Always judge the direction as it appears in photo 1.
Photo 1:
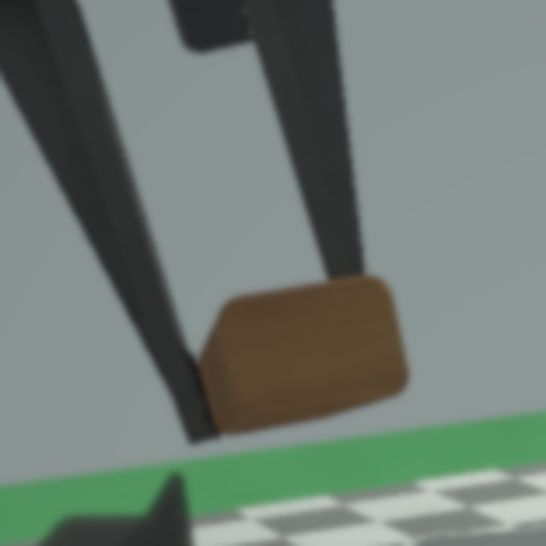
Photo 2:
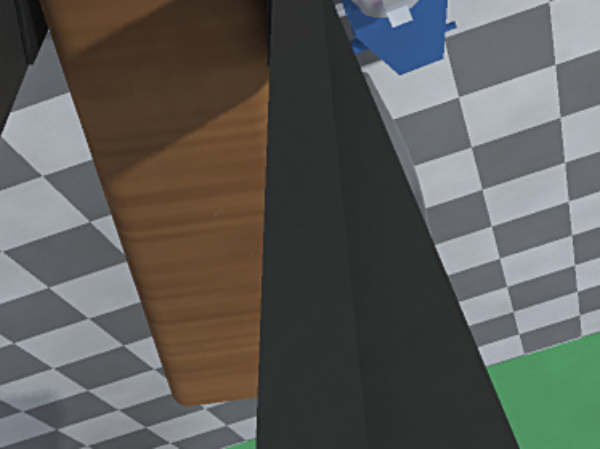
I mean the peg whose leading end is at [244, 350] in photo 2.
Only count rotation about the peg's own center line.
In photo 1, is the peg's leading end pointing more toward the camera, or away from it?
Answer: toward
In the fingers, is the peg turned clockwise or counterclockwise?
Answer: clockwise
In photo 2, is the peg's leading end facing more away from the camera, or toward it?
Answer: away
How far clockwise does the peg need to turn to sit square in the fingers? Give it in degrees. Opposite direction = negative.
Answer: -5
